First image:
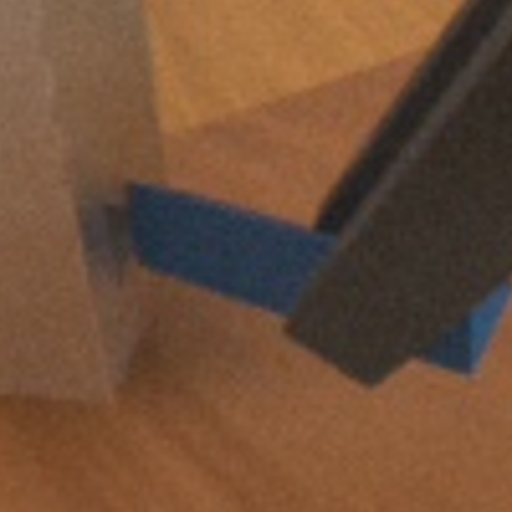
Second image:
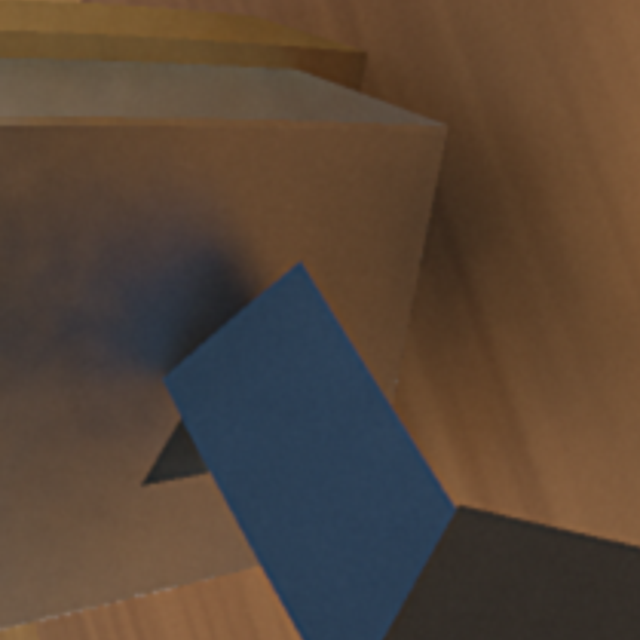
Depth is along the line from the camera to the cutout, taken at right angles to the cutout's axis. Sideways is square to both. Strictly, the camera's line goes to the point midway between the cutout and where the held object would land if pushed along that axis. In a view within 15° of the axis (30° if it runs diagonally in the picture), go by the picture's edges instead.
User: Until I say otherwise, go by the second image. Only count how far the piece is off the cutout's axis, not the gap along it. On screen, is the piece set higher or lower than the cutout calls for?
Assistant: higher
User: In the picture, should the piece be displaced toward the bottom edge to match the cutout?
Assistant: Yes
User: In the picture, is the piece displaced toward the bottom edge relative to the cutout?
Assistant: No
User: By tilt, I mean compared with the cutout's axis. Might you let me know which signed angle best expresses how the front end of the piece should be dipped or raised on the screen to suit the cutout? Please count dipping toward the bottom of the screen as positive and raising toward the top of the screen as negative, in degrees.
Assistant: +22°
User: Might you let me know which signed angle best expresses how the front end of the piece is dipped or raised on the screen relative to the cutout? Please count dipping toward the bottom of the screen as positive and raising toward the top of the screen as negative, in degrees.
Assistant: -22°
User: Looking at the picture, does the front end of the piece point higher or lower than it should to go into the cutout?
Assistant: higher
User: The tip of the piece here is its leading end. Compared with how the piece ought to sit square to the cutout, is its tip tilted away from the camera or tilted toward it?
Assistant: Toward it
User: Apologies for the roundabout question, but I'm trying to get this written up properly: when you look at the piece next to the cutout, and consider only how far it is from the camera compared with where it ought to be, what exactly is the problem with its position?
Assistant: It's too close to the camera
